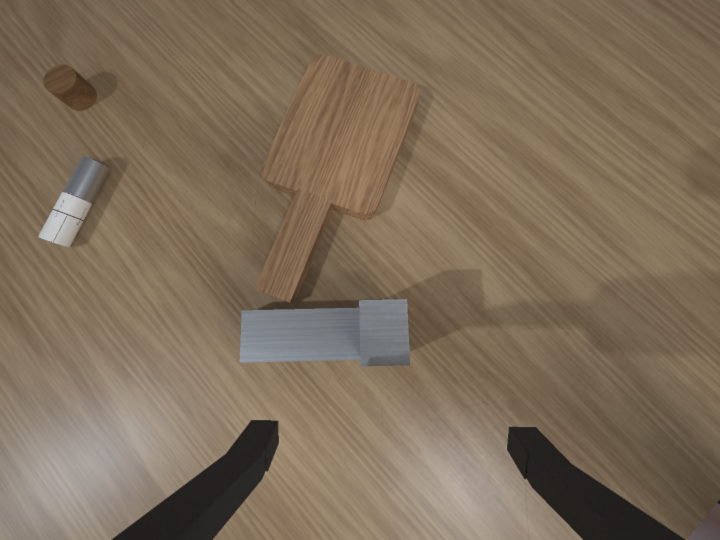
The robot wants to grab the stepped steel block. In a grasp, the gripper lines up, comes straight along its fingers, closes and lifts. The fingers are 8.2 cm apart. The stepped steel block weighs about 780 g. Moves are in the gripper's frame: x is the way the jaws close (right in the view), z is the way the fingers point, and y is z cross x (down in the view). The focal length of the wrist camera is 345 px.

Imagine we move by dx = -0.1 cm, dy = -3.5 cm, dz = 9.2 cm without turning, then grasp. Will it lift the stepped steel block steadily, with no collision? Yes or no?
No

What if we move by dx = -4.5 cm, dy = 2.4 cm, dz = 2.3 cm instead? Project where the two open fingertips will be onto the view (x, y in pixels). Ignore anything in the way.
(192, 447) and (379, 452)

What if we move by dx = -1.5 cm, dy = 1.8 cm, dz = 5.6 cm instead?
(278, 395) and (433, 399)
